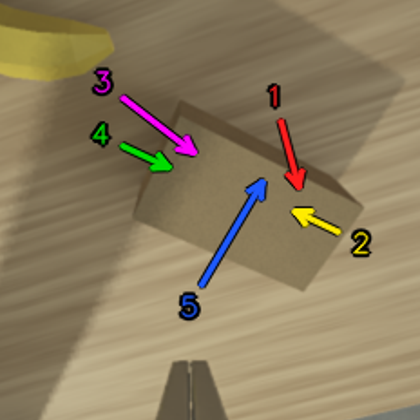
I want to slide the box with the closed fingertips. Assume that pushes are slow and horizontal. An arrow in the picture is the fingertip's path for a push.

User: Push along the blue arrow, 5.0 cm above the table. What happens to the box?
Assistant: It slides along with almost no turn.
